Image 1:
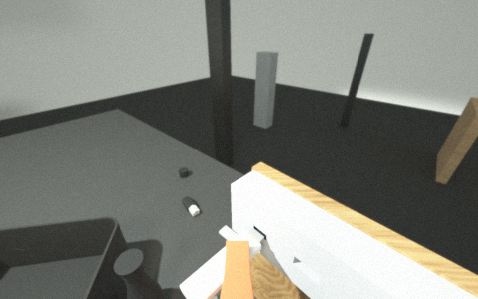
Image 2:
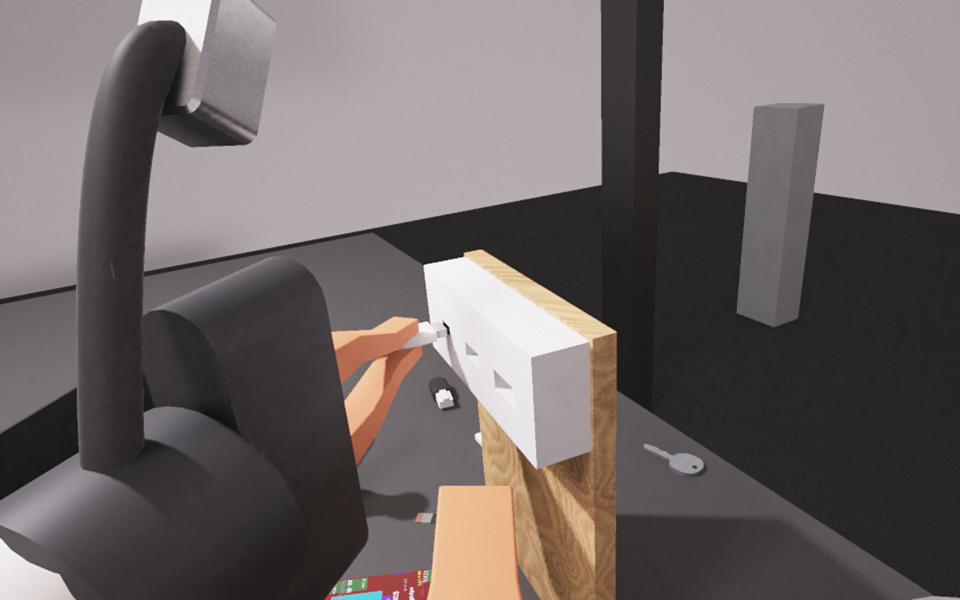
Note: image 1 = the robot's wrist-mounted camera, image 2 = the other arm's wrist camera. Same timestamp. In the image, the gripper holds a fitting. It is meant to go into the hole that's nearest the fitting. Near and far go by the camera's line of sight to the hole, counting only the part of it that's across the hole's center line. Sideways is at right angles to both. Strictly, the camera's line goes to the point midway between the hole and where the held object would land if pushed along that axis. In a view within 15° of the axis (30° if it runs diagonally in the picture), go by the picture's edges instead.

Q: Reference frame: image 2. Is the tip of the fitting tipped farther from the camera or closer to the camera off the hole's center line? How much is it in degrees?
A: 0 degrees
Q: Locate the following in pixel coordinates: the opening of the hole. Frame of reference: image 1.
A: [259, 232]
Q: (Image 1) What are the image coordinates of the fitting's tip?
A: [258, 234]
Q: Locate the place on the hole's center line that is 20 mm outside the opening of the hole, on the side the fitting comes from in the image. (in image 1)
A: [238, 252]
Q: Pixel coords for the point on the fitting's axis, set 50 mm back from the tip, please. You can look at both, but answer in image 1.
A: [194, 292]
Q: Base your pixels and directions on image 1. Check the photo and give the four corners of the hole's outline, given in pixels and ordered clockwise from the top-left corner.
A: [253, 224], [266, 235], [266, 240], [253, 230]
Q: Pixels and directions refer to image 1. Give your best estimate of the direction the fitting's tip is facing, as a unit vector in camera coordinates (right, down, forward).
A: [0.71, -0.36, 0.60]
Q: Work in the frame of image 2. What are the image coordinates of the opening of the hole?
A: [446, 328]
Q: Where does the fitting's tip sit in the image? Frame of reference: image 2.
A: [443, 328]
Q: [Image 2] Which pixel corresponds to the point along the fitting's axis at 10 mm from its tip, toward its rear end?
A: [424, 333]
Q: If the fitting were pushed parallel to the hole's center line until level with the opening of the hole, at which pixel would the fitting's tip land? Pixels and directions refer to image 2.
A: [446, 328]
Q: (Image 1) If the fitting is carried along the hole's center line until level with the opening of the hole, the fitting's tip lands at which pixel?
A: [259, 232]
